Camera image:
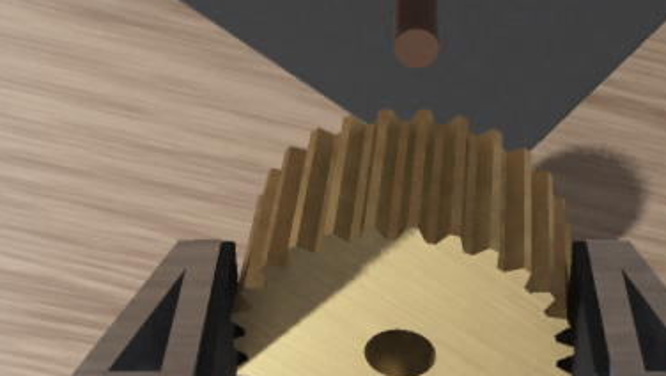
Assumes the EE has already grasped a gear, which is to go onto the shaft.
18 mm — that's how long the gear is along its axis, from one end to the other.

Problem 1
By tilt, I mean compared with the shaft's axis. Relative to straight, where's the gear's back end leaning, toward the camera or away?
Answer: It's leaning away from the camera.
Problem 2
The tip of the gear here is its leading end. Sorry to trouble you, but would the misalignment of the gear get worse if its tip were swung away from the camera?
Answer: No
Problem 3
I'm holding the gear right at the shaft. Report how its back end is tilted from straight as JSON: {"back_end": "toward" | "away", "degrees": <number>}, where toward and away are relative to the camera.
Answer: {"back_end": "away", "degrees": 5}
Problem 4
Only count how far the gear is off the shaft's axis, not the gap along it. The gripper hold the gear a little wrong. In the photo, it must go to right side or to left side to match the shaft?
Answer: Right side
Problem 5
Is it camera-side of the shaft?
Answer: No.
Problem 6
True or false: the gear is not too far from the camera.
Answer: False
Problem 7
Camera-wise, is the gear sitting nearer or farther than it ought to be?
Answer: farther
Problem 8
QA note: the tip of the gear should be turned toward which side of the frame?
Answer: Left
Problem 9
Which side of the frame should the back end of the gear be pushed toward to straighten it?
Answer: Right
